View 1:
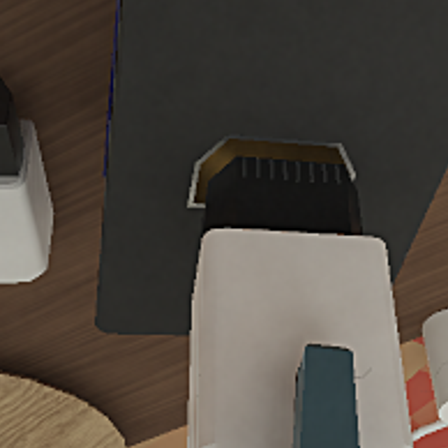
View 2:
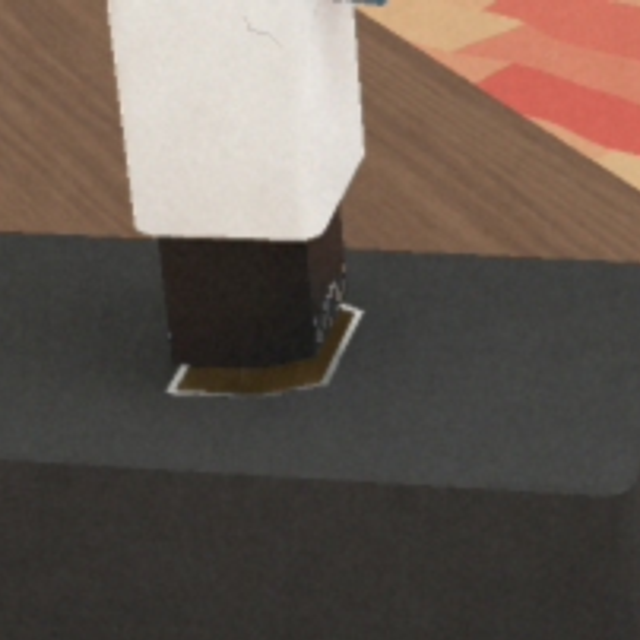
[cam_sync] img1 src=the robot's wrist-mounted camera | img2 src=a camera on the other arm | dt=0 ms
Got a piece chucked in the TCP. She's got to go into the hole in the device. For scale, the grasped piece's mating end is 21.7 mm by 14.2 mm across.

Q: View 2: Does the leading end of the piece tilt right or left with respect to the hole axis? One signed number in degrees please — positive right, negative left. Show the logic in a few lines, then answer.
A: Leading end at (265, 323)
30 mm back along its center line: (238, 42)
If it were straight, that would be at (235, 46)
The difference has a component of 3.1 px right
At about 10.26 px/mm, that's 3.1 / 10.26 = 0.3 mm
Its rear end leans asin(0.3 / 30) = 1° that way, so its leading end points left
Answer: -1
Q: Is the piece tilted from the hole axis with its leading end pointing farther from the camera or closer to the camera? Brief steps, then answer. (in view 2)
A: If it were straight, the piece would be seen about 63° from end-on
It's seen about 65° from end-on
Its rear end leans 65 - 63 = 2° farther from the camera, so its leading end points closer to the camera
Answer: Closer
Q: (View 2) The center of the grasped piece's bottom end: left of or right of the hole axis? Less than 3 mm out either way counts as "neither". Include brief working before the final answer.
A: Leading end at (265, 323), hole at (270, 343)
Gap along the axis ≈ 2.8 mm
Pushed straight in, it lands at (268, 347)
Its miss has a component of 3.0 px left
Scale that way ≈ 9.58 px/mm
Offset = 3.0 / 9.58 = 0.3 mm
Answer: neither
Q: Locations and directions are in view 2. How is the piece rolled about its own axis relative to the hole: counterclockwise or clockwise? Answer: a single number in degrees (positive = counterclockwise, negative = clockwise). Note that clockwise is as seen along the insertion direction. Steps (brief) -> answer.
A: Across its leading end, its midline runs from (199, 320) to (332, 326)
Matched to the hole, that would run from (200, 319) to (331, 327)
So it's rolled about 2° counterclockwise
Answer: 2
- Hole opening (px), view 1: (275, 176)
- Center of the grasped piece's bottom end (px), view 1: (282, 191)
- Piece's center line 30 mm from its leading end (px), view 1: (291, 376)
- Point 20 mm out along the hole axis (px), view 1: (284, 289)
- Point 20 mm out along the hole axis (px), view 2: (251, 165)
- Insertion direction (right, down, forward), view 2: [0.02, 0.79, 0.61]
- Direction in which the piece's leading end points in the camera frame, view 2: [0.02, 0.81, 0.59]
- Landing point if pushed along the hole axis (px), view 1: (281, 176)
